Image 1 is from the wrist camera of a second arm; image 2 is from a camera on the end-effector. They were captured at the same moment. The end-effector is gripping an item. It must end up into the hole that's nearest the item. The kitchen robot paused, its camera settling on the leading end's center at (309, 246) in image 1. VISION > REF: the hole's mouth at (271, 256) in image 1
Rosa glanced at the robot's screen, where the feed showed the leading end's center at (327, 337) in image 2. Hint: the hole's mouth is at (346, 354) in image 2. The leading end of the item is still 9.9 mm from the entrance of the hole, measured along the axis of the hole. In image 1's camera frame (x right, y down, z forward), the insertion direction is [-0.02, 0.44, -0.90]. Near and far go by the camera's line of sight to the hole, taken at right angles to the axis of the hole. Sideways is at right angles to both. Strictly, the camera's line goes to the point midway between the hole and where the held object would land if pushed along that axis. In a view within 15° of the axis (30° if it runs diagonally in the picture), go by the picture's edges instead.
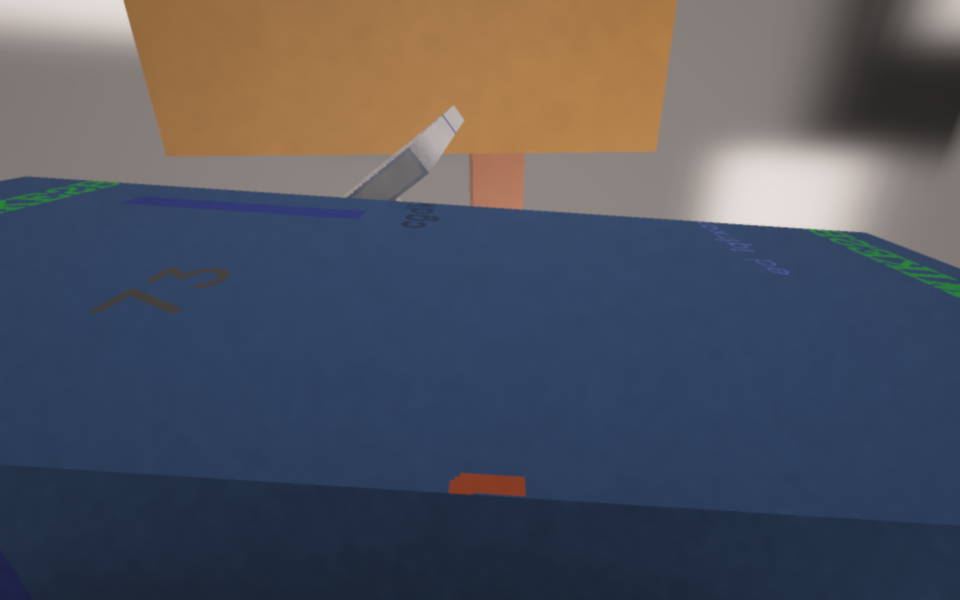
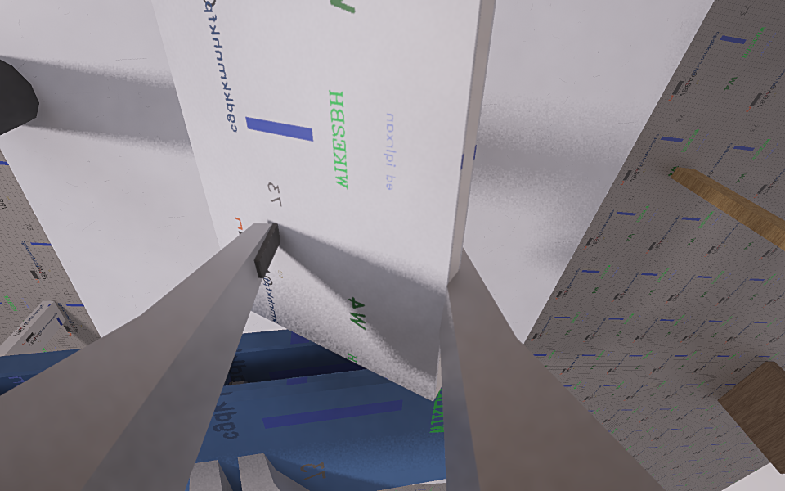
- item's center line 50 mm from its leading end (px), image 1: (363, 195)
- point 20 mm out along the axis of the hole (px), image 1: (304, 232)
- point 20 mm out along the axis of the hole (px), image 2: (343, 311)
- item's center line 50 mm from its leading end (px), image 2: (311, 186)
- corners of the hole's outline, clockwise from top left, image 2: (221, 353), (456, 329), (467, 355), (212, 385)
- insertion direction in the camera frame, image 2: [-0.04, 0.82, 0.57]
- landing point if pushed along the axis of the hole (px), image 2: (329, 357)
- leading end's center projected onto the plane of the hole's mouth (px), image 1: (294, 259)
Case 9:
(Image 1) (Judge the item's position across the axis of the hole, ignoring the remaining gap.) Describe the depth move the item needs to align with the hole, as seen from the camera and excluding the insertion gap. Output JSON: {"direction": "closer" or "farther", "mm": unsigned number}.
{"direction": "farther", "mm": 3.9}
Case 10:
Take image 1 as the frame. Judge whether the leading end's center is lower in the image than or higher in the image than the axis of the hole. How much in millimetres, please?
lower, 3.9 mm
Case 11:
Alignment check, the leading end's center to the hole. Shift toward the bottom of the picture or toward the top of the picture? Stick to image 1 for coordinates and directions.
up
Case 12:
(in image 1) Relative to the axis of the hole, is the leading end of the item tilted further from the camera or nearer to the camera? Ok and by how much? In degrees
further, 2.7°
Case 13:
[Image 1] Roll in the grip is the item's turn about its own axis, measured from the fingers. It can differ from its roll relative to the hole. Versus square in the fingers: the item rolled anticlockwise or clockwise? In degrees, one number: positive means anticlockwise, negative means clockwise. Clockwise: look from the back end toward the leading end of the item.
-28.5
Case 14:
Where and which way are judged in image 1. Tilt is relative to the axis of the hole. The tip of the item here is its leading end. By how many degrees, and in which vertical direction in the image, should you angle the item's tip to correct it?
2.3° up
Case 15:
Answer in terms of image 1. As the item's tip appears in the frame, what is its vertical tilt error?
Tip tilted down
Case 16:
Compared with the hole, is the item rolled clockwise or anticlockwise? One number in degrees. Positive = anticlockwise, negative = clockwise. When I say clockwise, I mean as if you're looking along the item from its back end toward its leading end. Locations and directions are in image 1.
-39.5
